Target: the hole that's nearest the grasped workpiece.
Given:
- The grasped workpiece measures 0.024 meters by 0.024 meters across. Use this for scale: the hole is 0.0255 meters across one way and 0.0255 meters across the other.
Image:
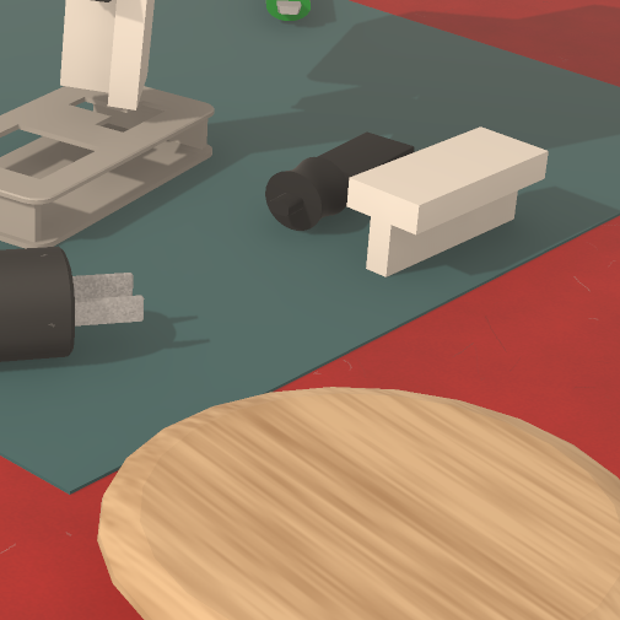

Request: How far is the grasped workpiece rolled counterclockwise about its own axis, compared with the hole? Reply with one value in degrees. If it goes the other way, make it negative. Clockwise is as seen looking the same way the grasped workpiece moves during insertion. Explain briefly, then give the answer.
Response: Across its bottom, its midline runs from [62, 80] to [141, 92]
Matched to the hole, that would run from [69, 73] to [135, 99]
So it's rolled about 26° counterclockwise
=> 26
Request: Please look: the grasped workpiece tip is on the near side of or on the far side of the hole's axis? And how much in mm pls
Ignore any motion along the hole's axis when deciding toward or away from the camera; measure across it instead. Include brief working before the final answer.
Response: Bottom at [102, 86], hole at [111, 110]
Gap along the axis ≈ 7.0 mm
Pushed straight in, it lands at [101, 108]
Its miss has a component of 1.4 px to the far side
Scale that way ≈ 1.2 px/mm
Offset = 1.4 / 1.2 = 1.2 mm
=> Far side, 1.2 mm
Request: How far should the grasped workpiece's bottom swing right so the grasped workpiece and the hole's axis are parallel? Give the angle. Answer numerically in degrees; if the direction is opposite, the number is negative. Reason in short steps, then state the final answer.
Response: Bottom at [102, 86]
20 mm back along its center line: [107, 24]
If it were straight, that would be at [103, 21]
The difference has a component of 4.2 px right
At about 3.44 px/mm, that's 4.2 / 3.44 = 1.2 mm
Its top leans asin(1.2 / 20) = 3° that way, so its bottom points left
=> 3
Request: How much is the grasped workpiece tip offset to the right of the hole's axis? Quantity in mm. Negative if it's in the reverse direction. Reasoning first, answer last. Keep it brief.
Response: Bottom at [102, 86], hole at [111, 110]
Gap along the axis ≈ 7.0 mm
Pushed straight in, it lands at [101, 108]
Its miss has a component of 10.0 px left
Scale that way ≈ 3.36 px/mm
Offset = 10.0 / 3.36 = 3.0 mm
=> -3.0
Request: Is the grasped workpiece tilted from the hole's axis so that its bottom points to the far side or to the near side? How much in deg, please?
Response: Far side, 6°
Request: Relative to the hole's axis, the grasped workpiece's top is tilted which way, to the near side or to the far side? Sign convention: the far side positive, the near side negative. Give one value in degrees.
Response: -6
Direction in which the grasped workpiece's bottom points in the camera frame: [-0.14, 0.82, 0.56]
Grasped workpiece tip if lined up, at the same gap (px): [112, 88]
